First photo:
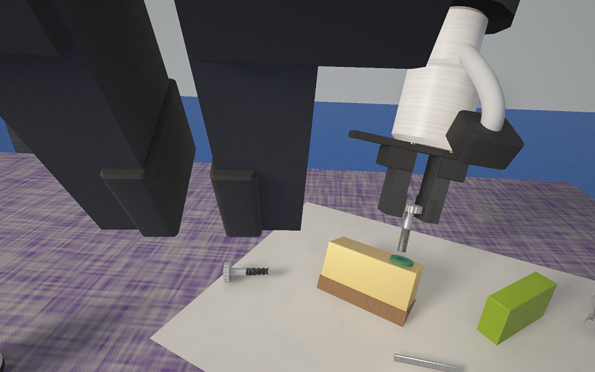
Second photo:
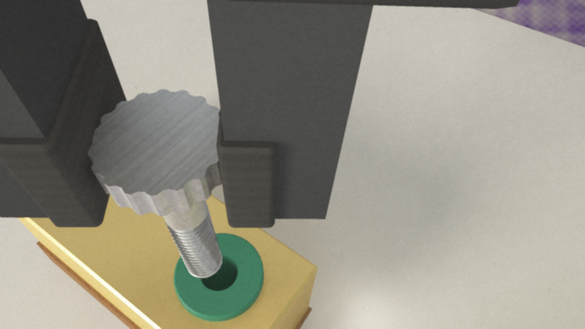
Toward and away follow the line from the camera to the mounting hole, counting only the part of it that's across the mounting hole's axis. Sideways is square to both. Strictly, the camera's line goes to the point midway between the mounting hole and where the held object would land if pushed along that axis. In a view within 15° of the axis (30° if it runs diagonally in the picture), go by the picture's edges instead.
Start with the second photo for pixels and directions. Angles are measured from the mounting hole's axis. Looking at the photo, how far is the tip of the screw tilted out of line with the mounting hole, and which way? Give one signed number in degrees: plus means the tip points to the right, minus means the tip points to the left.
2°
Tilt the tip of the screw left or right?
Left
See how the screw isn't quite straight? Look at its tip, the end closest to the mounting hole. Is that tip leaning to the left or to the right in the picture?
Right
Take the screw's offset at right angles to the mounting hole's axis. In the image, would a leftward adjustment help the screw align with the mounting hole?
No
